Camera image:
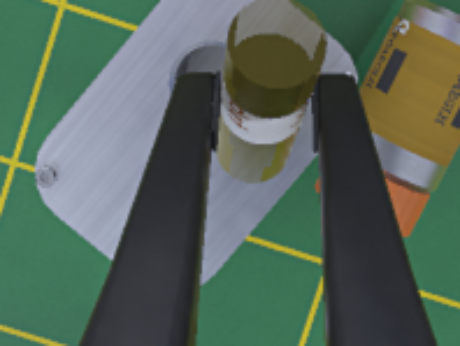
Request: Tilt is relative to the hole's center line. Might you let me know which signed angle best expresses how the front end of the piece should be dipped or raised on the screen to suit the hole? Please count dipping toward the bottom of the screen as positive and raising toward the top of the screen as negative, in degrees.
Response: -27°
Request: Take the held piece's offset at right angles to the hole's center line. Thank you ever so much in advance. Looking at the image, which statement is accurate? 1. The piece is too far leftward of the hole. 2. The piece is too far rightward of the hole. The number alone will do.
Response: 2
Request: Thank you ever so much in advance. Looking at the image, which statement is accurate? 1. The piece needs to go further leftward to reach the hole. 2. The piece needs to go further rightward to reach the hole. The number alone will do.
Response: 1
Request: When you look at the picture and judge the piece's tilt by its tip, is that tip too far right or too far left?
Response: The tip is too far left.
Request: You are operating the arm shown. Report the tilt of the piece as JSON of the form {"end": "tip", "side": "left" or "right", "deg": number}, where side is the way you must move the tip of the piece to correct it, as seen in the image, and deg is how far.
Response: {"end": "tip", "side": "right", "deg": 6}
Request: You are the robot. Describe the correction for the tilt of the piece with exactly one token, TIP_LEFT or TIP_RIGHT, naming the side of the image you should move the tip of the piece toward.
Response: TIP_RIGHT
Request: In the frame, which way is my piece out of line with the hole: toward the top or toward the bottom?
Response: bottom
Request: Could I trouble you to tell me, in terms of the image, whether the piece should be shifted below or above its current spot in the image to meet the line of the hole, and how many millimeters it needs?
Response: Above, 13.0 mm
